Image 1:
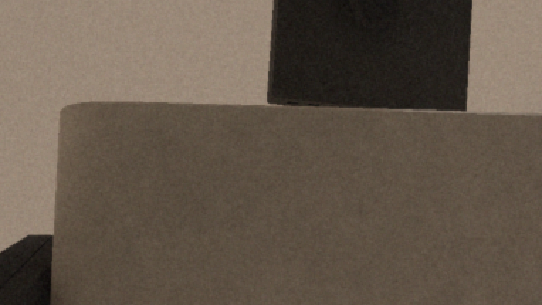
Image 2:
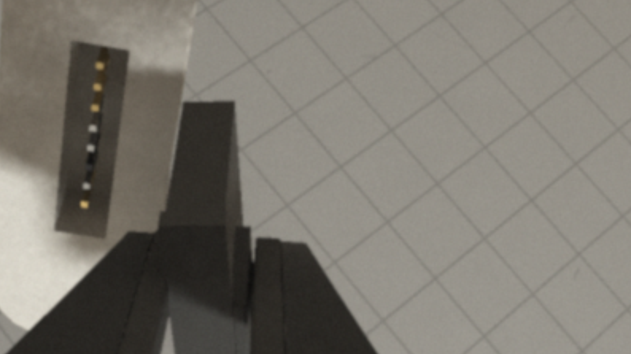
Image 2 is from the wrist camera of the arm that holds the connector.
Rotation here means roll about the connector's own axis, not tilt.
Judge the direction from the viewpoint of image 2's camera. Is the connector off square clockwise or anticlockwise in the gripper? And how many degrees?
Anticlockwise, 6 degrees
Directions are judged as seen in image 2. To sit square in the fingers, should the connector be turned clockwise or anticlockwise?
Clockwise
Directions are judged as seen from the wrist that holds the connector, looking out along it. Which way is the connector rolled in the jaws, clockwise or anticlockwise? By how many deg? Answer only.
Anticlockwise, 6 degrees
